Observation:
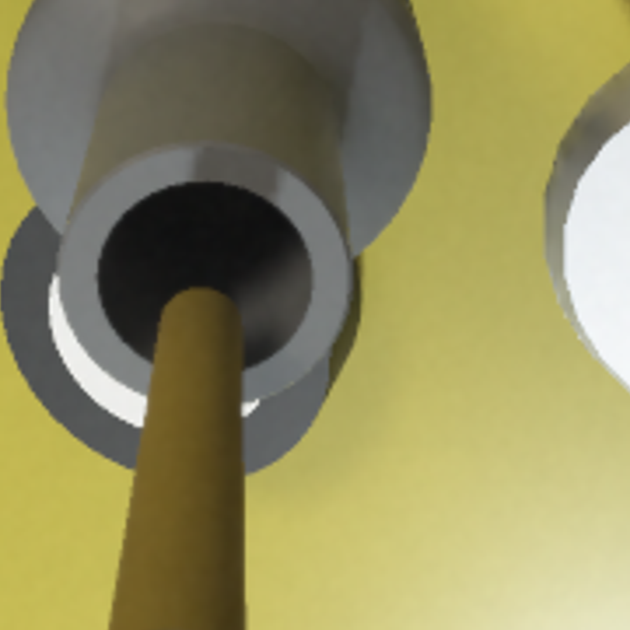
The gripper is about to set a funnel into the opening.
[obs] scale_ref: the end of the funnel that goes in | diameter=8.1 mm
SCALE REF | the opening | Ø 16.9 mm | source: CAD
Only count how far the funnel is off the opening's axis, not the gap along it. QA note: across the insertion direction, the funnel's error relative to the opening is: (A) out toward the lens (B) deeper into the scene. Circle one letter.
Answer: B
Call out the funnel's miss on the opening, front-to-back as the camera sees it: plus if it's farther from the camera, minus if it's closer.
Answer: +3.8 mm
